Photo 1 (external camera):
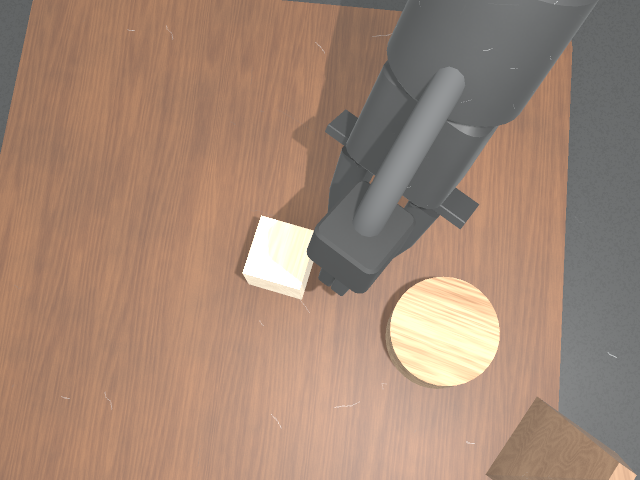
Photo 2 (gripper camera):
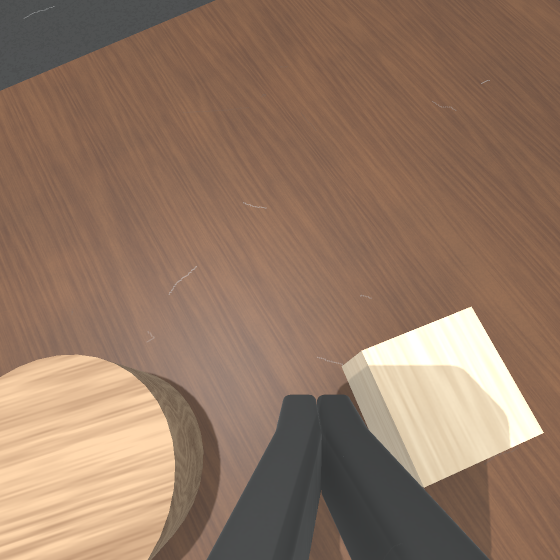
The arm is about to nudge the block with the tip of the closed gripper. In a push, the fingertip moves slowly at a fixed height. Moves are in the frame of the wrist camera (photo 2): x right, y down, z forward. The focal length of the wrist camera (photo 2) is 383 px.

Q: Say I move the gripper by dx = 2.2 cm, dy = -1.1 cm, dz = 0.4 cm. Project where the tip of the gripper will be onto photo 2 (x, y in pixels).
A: (389, 386)

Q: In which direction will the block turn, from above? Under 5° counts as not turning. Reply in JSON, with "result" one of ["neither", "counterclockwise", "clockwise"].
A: {"result": "clockwise"}
